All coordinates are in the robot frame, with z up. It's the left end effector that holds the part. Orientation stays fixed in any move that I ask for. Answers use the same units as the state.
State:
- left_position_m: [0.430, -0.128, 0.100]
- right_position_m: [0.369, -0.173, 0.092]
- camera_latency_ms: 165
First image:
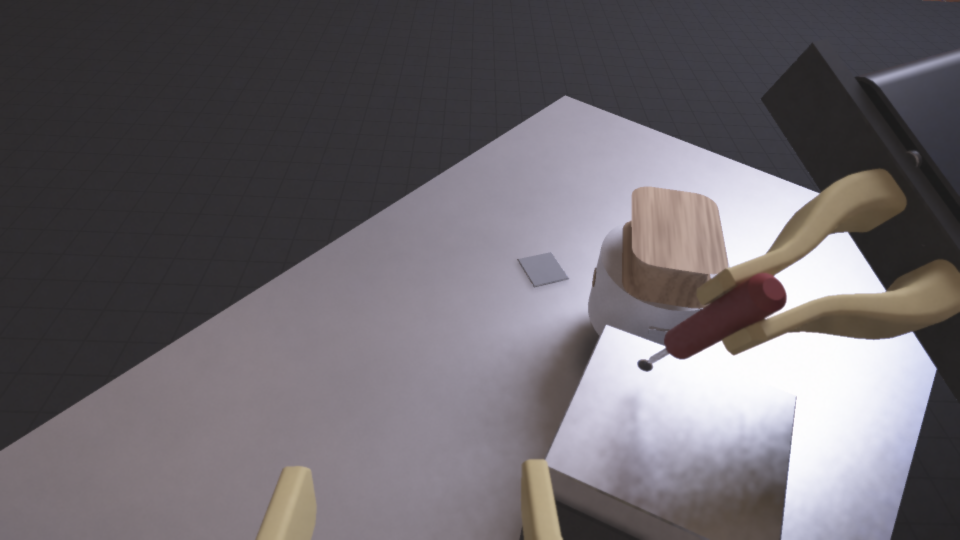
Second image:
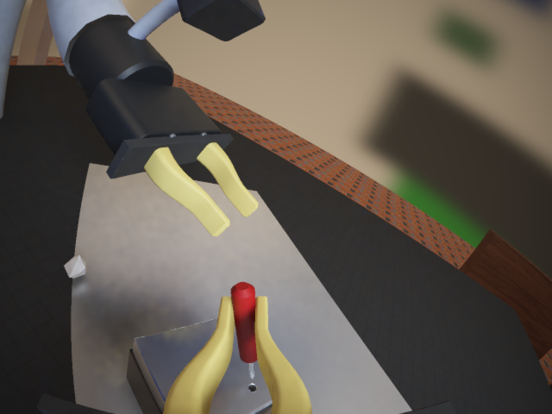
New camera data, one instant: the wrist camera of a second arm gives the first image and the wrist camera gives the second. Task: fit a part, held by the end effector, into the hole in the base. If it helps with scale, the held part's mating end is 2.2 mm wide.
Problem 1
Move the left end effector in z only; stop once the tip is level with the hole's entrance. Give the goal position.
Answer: [0.430, -0.128, 0.095]
